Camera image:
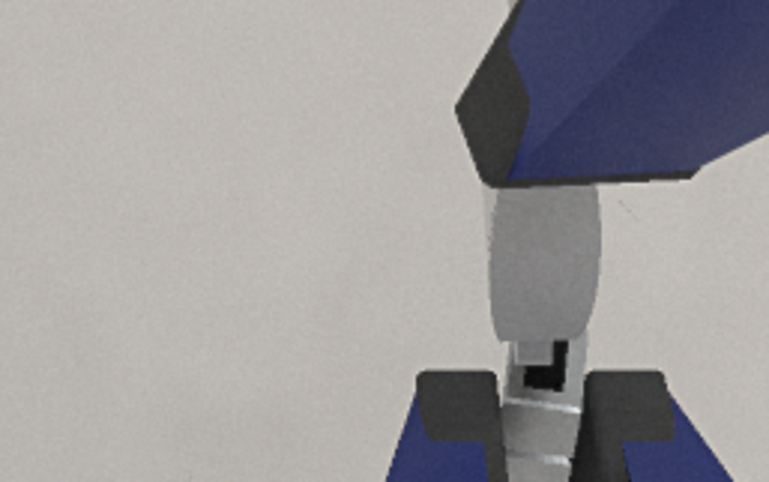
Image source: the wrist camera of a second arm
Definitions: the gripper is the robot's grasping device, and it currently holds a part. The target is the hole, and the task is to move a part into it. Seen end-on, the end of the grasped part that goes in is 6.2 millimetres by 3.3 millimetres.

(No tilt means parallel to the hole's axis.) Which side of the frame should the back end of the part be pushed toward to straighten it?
Right
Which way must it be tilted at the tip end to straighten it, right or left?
left
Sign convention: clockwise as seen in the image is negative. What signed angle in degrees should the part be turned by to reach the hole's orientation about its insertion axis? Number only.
-10
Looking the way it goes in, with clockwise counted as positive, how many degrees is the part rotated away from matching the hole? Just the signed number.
-10
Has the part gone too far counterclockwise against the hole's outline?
Yes
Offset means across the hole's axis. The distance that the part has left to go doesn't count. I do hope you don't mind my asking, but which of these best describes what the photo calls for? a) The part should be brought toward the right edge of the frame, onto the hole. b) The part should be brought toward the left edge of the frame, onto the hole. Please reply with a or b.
a
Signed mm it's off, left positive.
2 mm
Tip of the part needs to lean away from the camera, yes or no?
No
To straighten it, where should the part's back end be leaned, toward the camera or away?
It should be leaned away from the camera.
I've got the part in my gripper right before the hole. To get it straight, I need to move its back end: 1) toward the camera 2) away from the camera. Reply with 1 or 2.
2
